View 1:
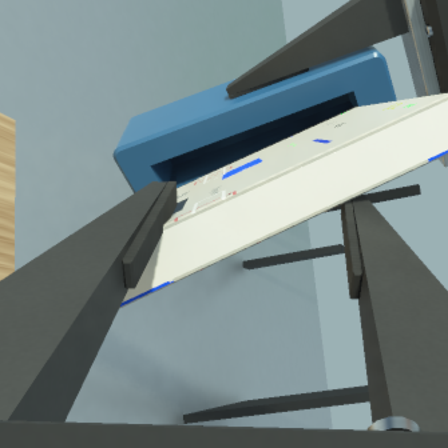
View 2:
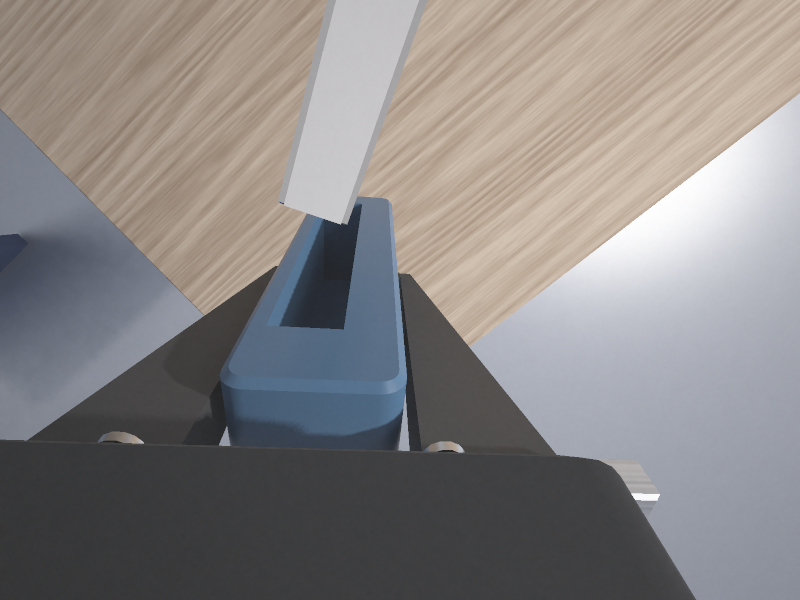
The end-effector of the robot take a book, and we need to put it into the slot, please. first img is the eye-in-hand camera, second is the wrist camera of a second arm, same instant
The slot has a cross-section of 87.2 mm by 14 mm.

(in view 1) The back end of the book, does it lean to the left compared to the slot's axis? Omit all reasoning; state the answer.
no
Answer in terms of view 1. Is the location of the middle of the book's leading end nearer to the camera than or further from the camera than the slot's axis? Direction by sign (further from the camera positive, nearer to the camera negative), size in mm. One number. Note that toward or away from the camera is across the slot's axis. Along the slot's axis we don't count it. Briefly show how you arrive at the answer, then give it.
View 1: leading end at (258,168), slot at (258,143)
View 2: leading end at (333,140), slot at (330,244)
Let g be the gap along the axis, d the offset away from view 1's camera, and s the offset to the right in view 1
s ≈ -0.9 mm
In view 1 it looks 9.1 mm out along the axis: 0.35 g + 0.94 d = 9.1
In view 2 it looks 25.3 mm out along the axis: 0.94 g + 0.13 d - 0.33 s = 25.3
Solving: g = 26.6 mm, d = -0.2 mm
Final answer: -0.2
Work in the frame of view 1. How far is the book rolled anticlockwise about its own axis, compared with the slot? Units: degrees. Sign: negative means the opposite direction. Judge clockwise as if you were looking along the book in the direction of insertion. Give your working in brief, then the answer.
Across its leading end, its midline runs from (150,217) to (362,121)
Matched to the slot, that would run from (148,213) to (363,126)
So it's rolled about 2° anticlockwise
Final answer: 2
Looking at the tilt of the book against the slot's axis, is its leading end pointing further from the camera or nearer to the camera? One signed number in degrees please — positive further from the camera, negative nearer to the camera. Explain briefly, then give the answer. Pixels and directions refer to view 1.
If it were straight, the book would be seen about 23° from end-on
It's seen about 5° from end-on
Its back end leans 23 - 5 = 18° nearer to the camera, so its leading end points further from the camera
Final answer: 18
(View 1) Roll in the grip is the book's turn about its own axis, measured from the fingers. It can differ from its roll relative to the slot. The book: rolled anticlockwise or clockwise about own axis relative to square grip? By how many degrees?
anticlockwise, 28°
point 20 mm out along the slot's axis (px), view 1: (260,162)
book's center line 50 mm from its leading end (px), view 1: (269,181)
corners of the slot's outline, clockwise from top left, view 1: (150,165), (353,90), (363,122), (166,194)
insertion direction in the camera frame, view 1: [-0.17, -0.49, 0.86]
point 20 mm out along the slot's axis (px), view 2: (331,169)
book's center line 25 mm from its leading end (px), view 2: (367,28)
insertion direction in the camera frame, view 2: [-0.08, 0.88, 0.46]
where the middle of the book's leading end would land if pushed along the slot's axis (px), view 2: (332,243)
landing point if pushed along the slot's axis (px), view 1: (256,143)
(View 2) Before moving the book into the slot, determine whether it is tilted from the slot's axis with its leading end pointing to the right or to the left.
left
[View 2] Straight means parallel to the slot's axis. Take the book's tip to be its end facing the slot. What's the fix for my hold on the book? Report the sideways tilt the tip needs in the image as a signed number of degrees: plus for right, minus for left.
16°
